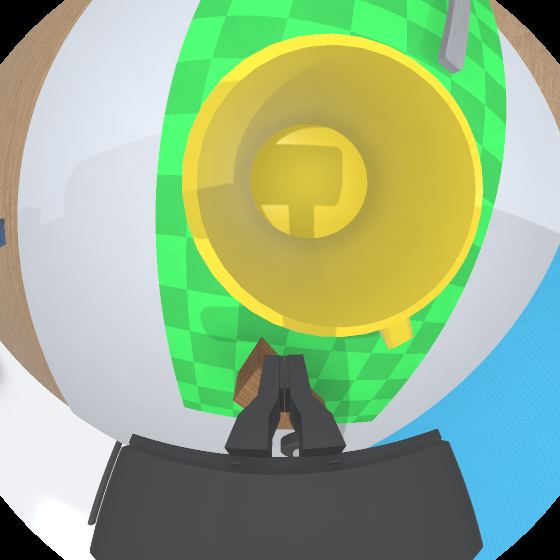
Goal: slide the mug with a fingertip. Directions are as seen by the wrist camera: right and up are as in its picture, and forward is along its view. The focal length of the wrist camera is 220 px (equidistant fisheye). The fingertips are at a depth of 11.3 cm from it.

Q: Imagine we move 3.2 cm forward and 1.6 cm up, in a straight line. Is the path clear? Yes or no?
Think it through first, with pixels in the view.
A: Path of the gripper's tip: [284, 369] to [283, 327]
Height above the table: 5.6 cm to 2.0 cm
Nothing is in the way.
Answer: Yes

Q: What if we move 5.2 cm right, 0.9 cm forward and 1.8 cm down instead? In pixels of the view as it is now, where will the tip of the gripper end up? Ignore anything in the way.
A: [364, 384]

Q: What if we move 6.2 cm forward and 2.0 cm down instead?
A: [282, 362]

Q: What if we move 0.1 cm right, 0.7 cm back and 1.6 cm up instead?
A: [286, 346]

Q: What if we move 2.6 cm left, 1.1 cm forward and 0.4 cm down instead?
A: [241, 367]

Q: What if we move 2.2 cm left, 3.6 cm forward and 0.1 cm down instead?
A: [252, 351]

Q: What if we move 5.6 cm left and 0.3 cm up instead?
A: [186, 359]

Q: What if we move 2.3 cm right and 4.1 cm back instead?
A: [347, 407]
